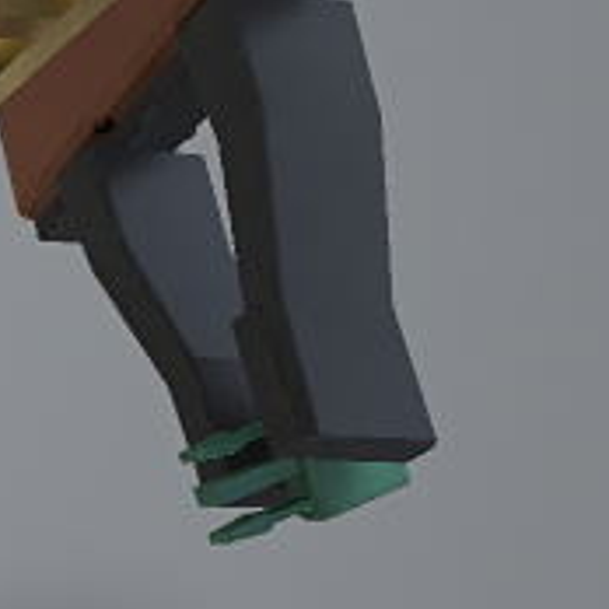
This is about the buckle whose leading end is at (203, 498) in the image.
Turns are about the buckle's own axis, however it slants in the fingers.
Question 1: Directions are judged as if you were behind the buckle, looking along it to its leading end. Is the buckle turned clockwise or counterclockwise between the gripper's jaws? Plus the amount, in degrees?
counterclockwise, 19.6°

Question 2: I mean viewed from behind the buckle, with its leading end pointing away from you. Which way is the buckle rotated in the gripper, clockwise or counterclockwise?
counterclockwise

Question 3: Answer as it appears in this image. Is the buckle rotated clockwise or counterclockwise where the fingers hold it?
clockwise

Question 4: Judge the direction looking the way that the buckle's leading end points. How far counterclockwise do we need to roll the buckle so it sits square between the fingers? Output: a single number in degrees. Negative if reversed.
-19.6
